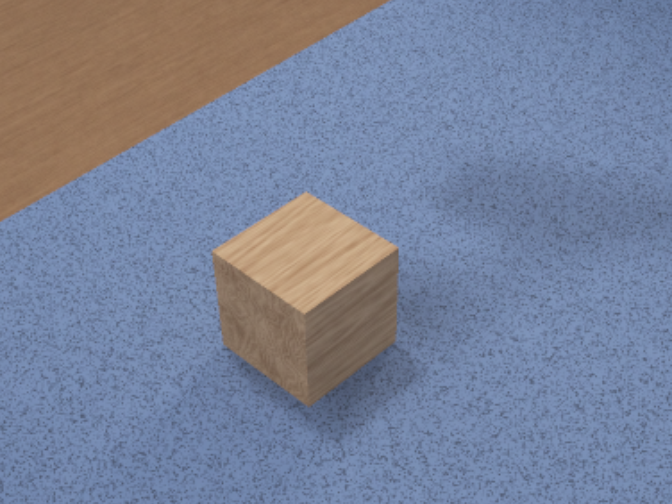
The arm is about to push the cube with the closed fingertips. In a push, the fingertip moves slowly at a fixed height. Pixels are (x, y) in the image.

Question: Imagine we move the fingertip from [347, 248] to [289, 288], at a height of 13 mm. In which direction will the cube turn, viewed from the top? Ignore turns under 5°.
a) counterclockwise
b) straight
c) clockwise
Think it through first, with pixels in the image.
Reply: In the image, it goes mostly left.
The center of mass is at [307, 297]. Projected to the push's height, it's at [308, 325].
The push's line passes above the center of mass.
Pushing left, above the center of mass, turns it counterclockwise.
Answer: a
